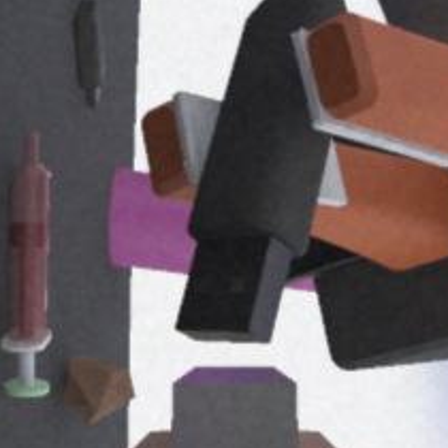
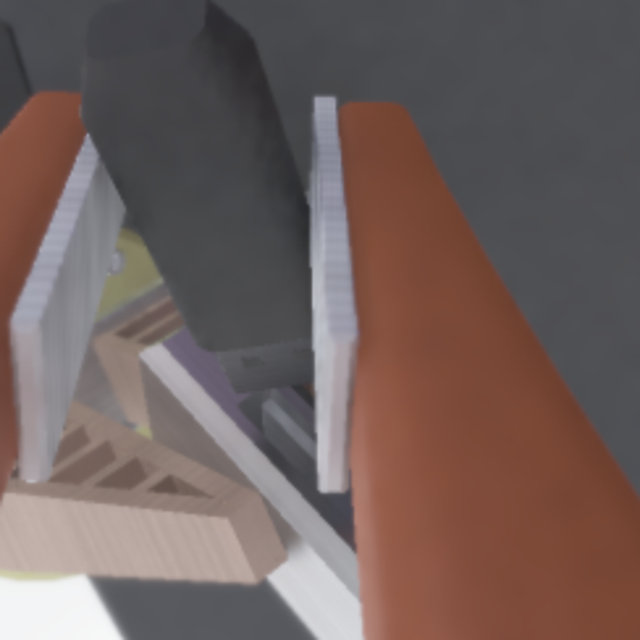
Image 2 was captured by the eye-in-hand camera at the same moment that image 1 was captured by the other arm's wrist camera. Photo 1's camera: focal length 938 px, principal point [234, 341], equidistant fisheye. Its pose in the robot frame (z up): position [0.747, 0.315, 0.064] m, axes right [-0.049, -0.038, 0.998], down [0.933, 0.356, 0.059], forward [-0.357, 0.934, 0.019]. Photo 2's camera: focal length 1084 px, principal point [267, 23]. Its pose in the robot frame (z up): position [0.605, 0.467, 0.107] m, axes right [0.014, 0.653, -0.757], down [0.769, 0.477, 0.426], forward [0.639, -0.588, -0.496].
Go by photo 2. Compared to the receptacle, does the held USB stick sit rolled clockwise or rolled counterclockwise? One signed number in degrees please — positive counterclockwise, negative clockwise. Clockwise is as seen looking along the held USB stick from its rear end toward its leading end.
51.4
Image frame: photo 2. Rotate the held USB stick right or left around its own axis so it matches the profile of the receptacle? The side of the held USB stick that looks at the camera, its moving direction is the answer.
Left
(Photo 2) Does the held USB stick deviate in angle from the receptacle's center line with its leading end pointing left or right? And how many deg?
11.2° right
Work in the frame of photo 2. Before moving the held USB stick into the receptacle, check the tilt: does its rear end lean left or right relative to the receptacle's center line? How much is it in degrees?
11.2° left
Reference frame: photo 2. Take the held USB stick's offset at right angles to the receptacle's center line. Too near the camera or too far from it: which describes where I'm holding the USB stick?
Too far from it.
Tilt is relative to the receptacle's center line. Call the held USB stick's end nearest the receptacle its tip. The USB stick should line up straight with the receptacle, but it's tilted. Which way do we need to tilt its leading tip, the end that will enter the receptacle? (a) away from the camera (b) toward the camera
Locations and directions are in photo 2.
b
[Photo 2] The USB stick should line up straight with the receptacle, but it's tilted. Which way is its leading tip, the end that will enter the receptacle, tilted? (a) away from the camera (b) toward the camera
a
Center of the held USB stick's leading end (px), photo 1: [220, 337]
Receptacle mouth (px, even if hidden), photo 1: [234, 402]
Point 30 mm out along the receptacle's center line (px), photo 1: [234, 168]
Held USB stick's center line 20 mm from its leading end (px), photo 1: [259, 185]
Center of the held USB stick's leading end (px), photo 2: [289, 368]
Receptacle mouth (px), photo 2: [286, 429]
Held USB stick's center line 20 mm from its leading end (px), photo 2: [242, 256]
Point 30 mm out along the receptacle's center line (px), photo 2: [275, 225]
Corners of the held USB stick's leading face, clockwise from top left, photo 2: [234, 357], [343, 341], [346, 379], [234, 395]
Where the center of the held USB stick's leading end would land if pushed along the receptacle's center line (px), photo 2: [291, 414]
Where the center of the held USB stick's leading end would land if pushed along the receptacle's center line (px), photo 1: [220, 401]
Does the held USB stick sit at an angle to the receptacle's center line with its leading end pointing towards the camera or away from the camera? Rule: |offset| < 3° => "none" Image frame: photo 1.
none
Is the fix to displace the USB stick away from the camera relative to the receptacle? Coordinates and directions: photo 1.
Yes
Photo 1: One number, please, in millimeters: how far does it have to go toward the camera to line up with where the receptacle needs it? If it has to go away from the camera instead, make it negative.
-1.1 mm
